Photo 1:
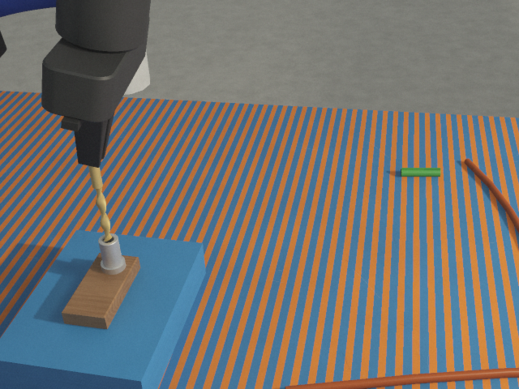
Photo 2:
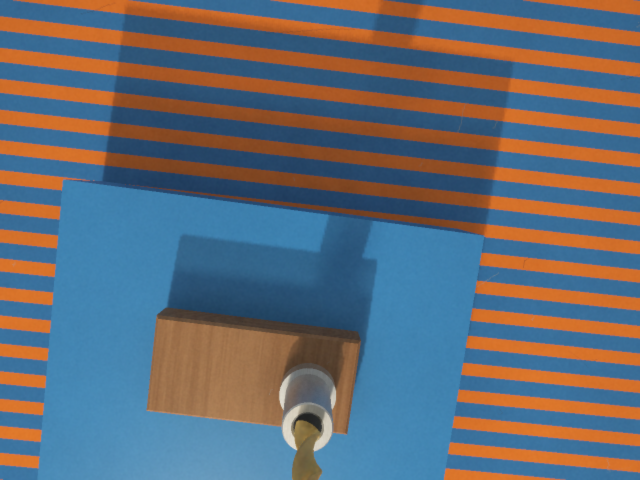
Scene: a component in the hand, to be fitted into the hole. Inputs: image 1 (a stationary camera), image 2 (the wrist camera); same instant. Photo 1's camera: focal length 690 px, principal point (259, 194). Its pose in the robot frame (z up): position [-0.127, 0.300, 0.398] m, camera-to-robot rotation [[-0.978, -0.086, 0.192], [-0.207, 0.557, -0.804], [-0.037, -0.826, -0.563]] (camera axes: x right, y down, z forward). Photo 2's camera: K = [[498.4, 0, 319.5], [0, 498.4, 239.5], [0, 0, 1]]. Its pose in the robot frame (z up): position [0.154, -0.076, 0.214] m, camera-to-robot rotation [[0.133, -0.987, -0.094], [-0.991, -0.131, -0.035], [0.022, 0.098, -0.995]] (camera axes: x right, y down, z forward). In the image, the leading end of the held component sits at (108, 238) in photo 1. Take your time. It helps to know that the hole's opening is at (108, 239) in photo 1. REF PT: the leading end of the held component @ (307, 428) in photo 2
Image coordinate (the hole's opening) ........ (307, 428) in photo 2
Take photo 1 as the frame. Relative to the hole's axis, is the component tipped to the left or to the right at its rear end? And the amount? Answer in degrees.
0°
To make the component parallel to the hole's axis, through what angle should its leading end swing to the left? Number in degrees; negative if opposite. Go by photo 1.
0
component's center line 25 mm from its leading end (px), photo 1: (102, 212)
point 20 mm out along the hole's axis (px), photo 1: (103, 218)
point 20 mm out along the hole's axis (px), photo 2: (307, 465)
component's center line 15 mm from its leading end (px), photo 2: (307, 456)
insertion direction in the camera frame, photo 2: [-0.02, -0.10, 0.99]
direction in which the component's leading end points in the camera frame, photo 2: [-0.02, -0.10, 0.99]
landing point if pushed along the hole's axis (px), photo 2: (307, 428)
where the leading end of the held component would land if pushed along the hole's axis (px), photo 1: (108, 239)
